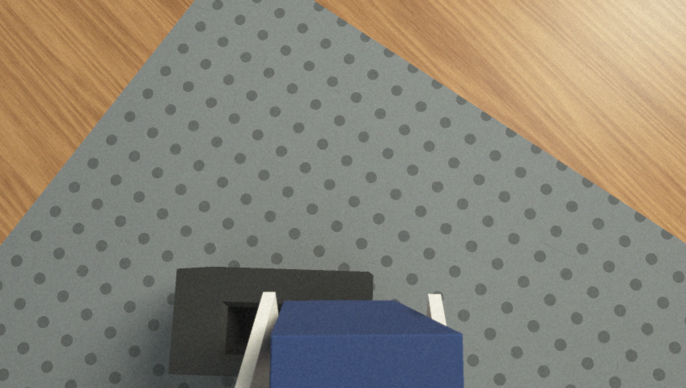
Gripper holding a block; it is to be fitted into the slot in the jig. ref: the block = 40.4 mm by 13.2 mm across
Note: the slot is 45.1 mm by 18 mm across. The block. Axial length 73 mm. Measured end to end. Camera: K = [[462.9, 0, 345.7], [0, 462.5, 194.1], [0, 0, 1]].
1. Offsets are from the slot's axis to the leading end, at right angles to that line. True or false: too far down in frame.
False
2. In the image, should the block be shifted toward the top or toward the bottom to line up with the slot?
Toward the bottom
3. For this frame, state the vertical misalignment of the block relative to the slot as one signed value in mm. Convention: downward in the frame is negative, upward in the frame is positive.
+6.4 mm
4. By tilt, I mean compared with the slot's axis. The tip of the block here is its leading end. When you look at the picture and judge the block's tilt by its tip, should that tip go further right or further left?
The tip should go further right.
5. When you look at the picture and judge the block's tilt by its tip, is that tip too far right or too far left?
The tip is too far left.
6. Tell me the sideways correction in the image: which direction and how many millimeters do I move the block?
Left, 21.5 mm
